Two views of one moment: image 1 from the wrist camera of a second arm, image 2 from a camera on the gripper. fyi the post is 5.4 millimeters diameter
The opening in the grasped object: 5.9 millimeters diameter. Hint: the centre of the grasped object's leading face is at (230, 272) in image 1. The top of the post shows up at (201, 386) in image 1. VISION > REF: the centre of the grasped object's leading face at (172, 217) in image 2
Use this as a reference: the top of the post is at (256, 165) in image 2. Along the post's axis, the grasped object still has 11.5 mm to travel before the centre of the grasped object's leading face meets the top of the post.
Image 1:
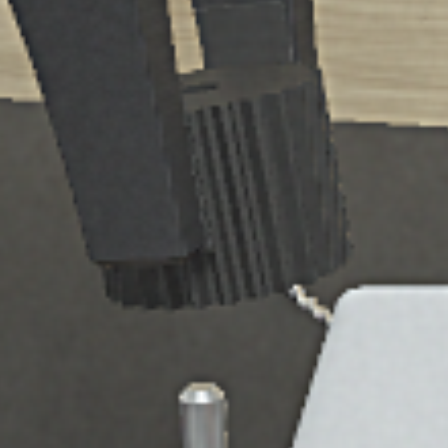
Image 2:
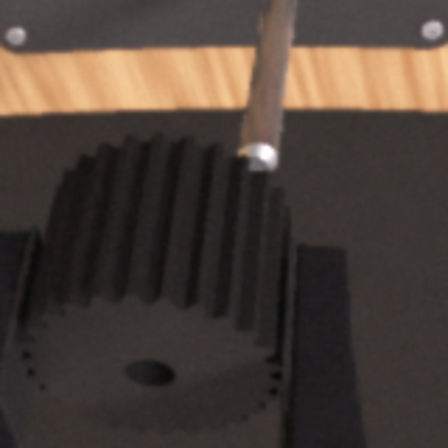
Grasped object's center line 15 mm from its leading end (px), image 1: (207, 153)
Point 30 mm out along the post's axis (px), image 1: (183, 142)
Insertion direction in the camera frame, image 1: [-0.01, 0.93, 0.36]
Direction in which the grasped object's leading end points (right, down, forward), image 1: [0.12, 0.93, 0.34]
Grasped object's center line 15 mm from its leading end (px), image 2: (157, 316)
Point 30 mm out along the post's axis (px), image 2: (235, 335)
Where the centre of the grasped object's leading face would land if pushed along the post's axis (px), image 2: (184, 159)
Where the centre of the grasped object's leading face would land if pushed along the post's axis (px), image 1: (236, 360)
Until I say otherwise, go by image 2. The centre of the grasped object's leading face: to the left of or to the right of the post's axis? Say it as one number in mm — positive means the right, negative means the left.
-9.6
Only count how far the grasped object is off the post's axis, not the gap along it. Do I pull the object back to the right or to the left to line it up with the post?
right
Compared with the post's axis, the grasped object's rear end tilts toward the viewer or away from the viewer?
Away
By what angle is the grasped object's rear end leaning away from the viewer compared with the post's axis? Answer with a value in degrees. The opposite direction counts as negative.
7
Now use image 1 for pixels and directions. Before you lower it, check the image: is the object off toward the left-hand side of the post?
No
